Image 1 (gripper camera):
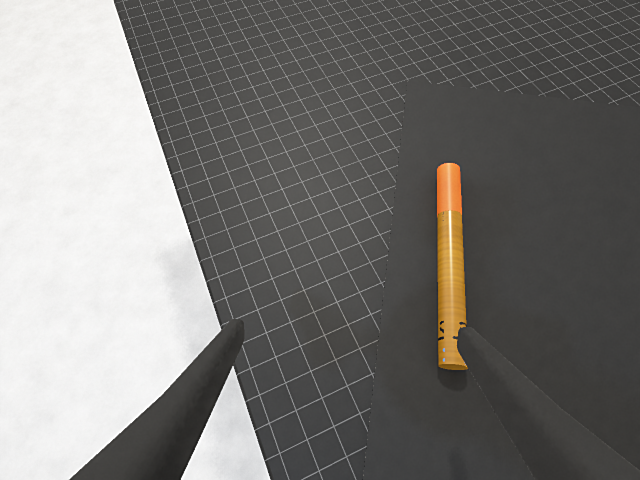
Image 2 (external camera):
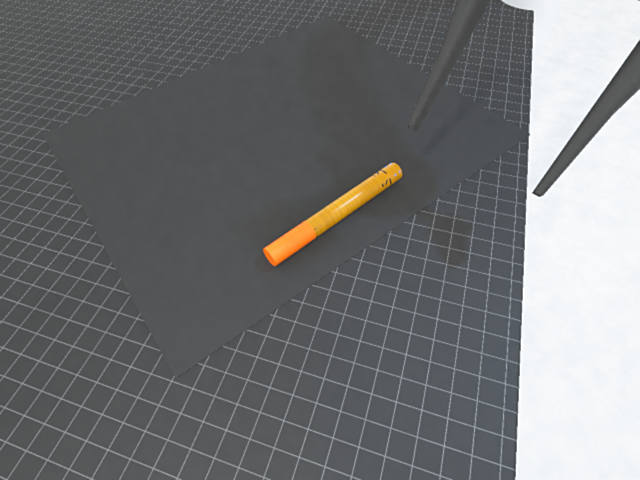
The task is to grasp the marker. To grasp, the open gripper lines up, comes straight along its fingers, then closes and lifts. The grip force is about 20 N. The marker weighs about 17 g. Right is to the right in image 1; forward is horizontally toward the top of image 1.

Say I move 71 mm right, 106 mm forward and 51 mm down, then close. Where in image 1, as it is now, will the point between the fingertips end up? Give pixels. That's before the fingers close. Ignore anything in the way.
[442, 199]

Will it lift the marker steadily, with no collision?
Yes
